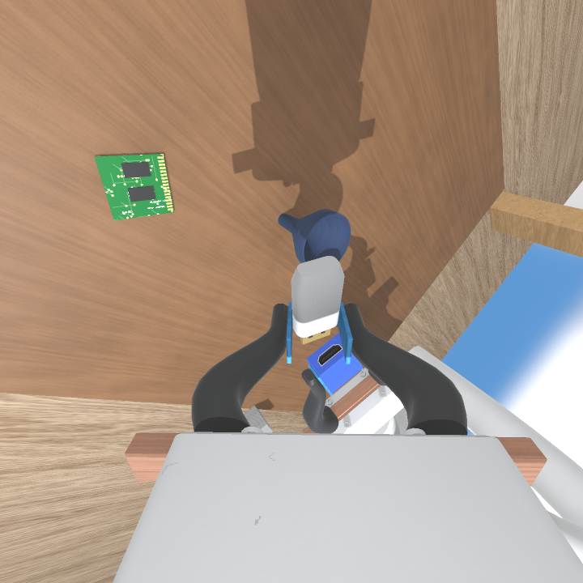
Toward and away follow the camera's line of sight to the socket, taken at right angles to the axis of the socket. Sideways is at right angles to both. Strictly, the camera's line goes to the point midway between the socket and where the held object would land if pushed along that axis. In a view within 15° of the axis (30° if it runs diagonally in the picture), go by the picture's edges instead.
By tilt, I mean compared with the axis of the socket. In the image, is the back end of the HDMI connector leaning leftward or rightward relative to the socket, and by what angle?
Rightward, 20°
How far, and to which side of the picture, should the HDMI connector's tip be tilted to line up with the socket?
20° to the right
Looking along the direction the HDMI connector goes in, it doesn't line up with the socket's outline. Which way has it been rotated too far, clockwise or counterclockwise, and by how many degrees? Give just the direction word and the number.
clockwise 9
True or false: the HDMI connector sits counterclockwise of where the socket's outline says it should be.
False.
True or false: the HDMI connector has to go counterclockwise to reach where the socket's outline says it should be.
True.
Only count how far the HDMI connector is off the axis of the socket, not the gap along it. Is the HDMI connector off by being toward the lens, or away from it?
Toward the lens, 7 mm.
